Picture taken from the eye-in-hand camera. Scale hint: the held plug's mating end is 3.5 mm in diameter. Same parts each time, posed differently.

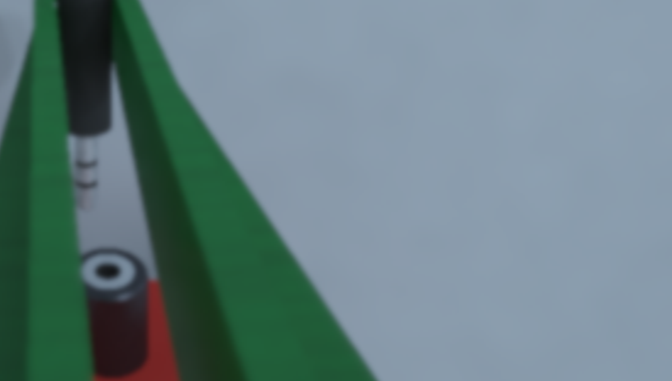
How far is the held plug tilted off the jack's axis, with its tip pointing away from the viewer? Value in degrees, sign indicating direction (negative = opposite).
-2

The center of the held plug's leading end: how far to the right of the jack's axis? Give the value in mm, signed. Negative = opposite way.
-3
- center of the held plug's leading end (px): (86, 206)

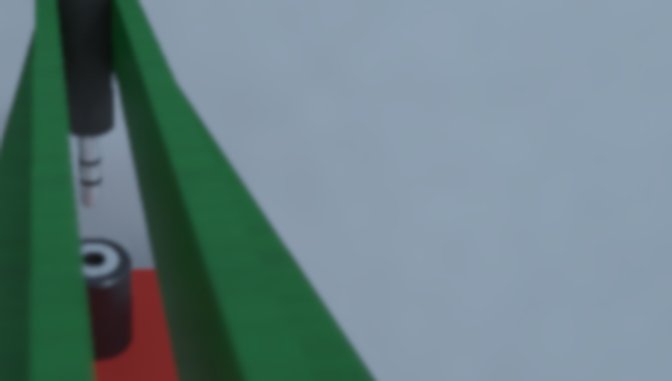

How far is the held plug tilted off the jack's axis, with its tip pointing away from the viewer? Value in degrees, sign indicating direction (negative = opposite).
0

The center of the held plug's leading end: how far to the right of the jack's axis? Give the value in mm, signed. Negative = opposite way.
0
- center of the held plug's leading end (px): (91, 203)

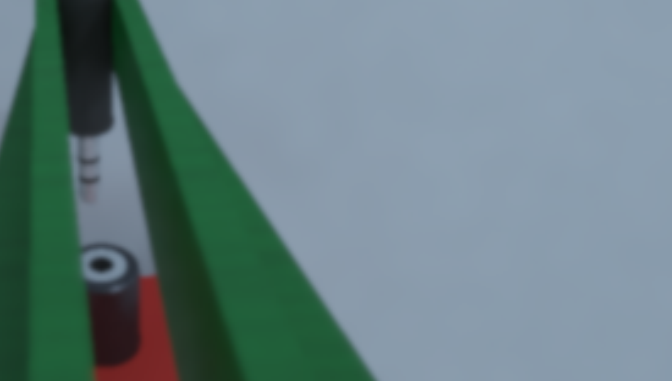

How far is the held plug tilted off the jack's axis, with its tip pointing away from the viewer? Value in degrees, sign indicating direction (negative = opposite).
4

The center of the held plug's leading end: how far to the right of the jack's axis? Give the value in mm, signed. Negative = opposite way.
-1
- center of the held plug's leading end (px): (90, 199)

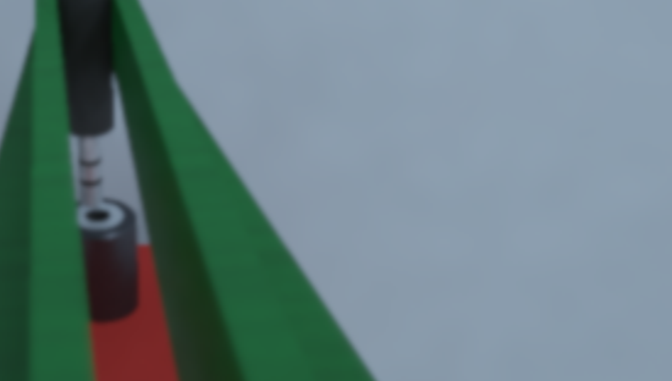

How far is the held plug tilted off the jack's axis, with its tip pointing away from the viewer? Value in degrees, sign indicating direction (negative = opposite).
5

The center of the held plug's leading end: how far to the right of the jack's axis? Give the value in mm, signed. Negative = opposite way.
-1
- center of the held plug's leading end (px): (91, 203)

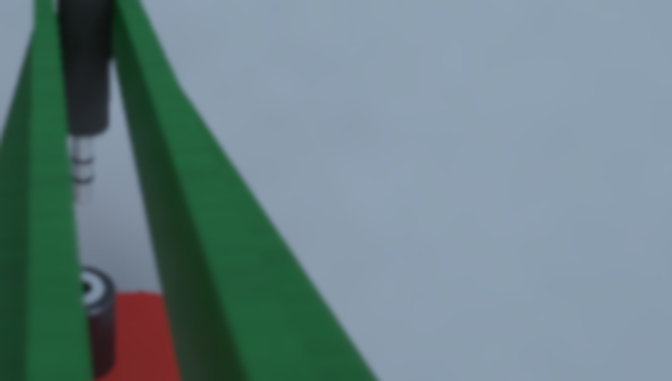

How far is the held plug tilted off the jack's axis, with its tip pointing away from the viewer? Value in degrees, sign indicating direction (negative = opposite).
1

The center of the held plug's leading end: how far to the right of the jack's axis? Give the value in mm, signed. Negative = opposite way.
1
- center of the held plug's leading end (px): (81, 199)
